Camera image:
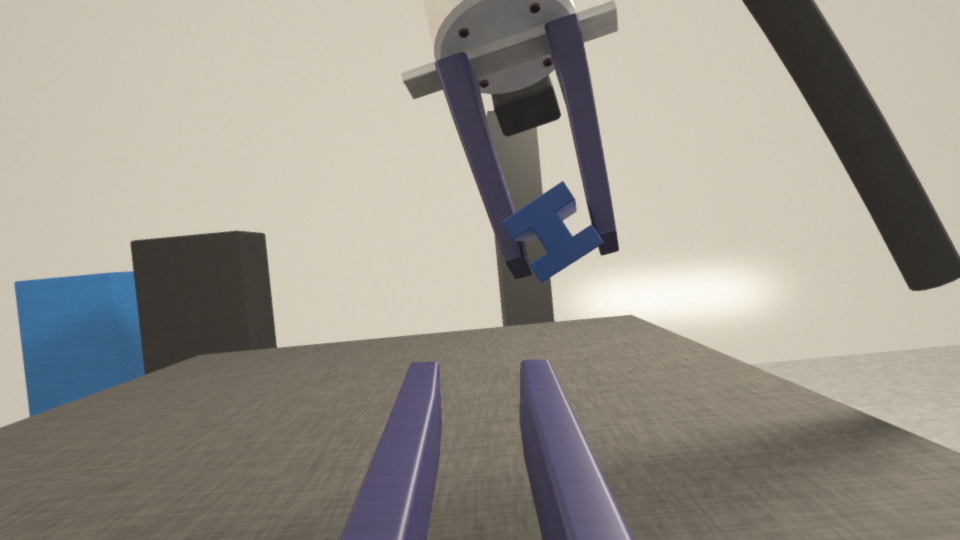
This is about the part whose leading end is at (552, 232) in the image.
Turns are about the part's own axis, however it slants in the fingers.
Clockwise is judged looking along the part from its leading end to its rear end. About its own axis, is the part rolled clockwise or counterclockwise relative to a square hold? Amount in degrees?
Counterclockwise, 17.3 deg

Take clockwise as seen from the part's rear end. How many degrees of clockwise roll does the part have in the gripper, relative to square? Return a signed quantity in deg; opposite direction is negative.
17.3
